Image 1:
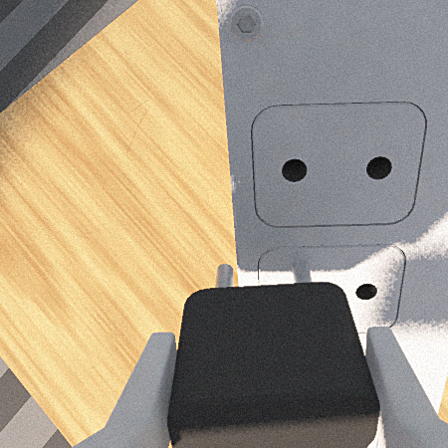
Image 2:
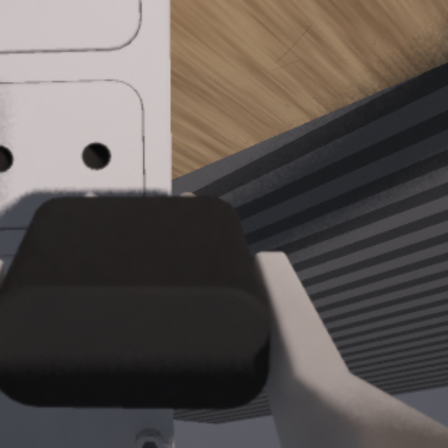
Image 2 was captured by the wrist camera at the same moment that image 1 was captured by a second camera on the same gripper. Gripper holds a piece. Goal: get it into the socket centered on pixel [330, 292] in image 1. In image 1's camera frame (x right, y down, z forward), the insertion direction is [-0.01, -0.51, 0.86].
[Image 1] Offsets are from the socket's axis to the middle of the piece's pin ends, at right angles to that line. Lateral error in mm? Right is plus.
-17 mm
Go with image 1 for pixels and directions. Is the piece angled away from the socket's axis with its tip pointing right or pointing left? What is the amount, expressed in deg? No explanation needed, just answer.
left, 3.0°
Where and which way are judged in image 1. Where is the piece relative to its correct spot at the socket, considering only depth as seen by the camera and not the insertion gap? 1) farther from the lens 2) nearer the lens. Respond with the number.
2
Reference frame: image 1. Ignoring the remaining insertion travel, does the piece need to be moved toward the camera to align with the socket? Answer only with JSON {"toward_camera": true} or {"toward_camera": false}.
{"toward_camera": false}
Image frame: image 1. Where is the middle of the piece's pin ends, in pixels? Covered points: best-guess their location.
(262, 267)
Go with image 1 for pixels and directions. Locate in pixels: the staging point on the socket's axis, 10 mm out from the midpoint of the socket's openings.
(335, 319)
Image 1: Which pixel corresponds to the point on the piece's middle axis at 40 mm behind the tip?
(273, 403)
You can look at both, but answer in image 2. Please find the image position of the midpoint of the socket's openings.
(47, 157)
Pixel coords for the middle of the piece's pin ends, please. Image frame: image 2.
(138, 201)
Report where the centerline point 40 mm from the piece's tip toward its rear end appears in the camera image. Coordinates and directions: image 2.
(129, 325)
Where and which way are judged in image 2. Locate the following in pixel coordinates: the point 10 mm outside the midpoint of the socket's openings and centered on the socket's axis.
(40, 176)
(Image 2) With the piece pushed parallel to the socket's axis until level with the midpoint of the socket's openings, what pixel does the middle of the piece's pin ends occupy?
(138, 200)
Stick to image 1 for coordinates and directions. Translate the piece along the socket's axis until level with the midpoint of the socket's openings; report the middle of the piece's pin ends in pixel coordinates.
(262, 265)
